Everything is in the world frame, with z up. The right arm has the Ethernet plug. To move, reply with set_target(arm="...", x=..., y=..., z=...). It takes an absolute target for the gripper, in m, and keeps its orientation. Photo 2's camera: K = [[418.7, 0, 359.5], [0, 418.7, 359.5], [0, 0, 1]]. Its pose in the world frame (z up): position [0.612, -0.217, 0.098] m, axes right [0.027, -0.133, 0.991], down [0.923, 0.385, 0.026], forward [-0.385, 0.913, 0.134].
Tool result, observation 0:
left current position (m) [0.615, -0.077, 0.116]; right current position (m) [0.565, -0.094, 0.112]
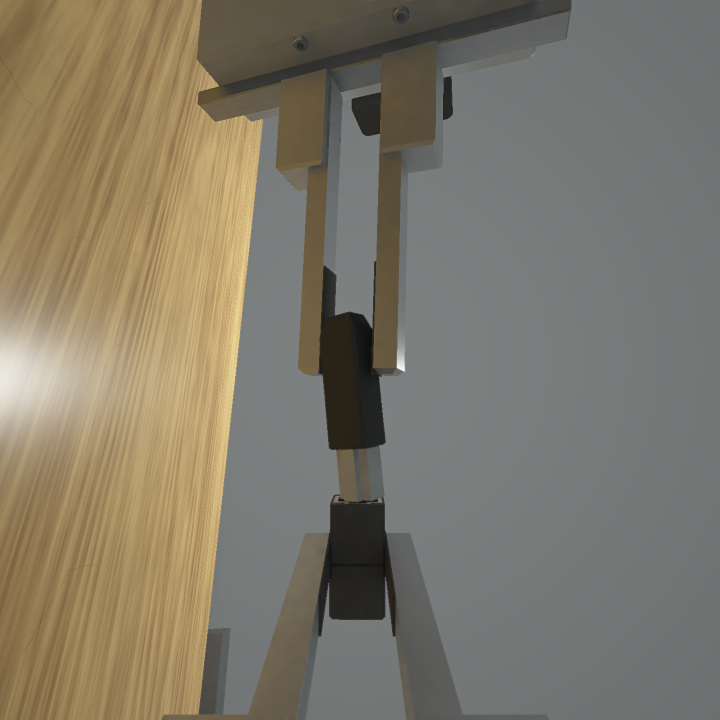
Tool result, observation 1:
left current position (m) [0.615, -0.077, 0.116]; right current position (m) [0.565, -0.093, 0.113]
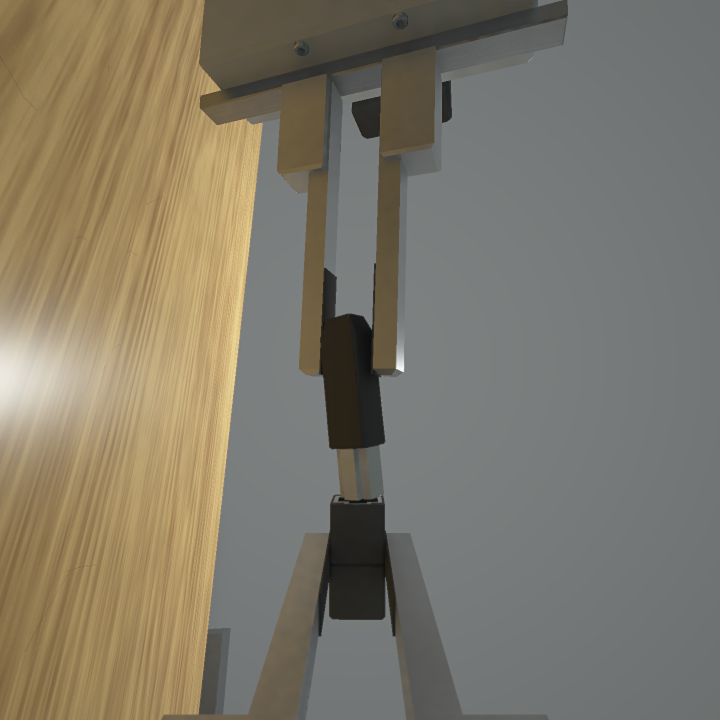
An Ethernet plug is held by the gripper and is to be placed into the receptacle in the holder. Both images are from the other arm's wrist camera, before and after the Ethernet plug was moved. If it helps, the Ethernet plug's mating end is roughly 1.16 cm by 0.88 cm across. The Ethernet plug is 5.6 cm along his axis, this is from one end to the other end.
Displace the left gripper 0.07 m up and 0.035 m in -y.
set_target(arm="left", x=0.615, y=-0.112, z=0.186)
